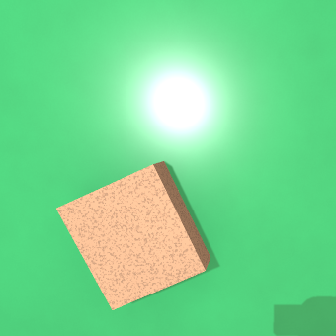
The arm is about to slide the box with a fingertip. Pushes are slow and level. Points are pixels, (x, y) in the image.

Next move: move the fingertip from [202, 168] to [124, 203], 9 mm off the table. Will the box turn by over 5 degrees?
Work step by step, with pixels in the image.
In the image, it goes mostly left.
The center of mass is at [138, 234].
The push's line passes above the center of mass.
Pushing left, above the center of mass, turns it counterclockwise.
Answer: Yes.
